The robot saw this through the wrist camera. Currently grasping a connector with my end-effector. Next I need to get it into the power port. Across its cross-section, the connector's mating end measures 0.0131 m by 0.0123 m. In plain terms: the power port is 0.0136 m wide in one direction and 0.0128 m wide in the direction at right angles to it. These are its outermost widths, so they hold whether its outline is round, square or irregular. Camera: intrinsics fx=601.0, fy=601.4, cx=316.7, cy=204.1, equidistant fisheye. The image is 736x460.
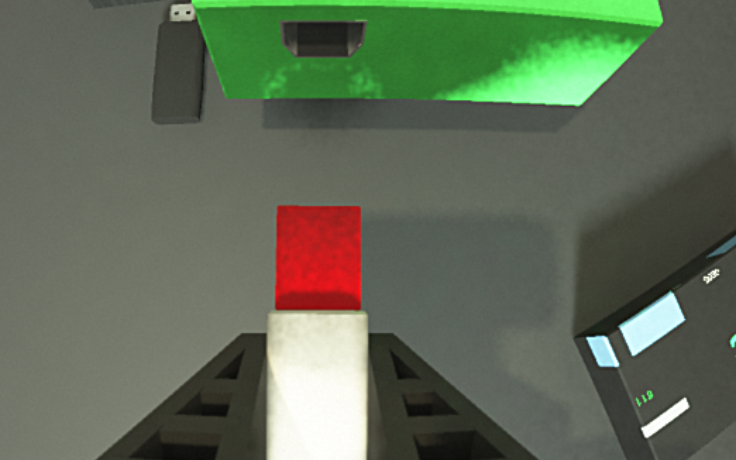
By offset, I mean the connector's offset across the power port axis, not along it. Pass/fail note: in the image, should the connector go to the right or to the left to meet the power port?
To the right
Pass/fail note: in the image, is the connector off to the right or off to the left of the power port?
Off to the left
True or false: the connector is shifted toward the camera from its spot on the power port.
False
